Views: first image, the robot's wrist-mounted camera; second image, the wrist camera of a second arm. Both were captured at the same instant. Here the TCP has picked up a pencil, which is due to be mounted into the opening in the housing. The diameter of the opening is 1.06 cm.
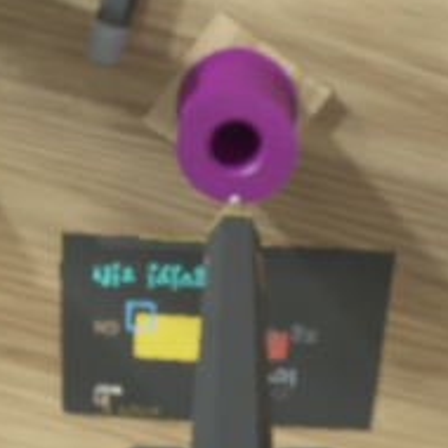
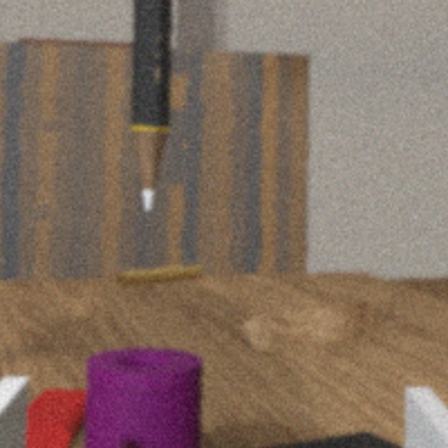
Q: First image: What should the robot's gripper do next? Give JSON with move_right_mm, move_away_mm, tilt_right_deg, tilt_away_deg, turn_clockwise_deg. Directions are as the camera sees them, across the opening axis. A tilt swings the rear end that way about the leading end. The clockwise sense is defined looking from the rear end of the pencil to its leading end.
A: {"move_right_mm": 0.1, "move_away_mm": 0.1, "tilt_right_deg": 0, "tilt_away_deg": 0, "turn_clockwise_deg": 0}
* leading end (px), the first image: [235, 198]
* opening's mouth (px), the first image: [236, 147]
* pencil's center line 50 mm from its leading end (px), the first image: [233, 330]
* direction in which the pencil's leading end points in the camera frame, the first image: [0.01, -0.39, 0.92]
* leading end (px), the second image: [148, 209]
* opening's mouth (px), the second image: [145, 360]
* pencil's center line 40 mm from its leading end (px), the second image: [152, 25]
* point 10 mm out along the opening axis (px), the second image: [146, 312]
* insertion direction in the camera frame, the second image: [-0.02, 1.00, -0.08]
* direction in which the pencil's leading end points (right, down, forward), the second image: [-0.02, 1.00, -0.08]
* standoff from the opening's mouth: 32 mm
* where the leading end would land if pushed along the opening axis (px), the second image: [144, 360]
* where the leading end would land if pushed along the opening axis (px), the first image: [235, 146]
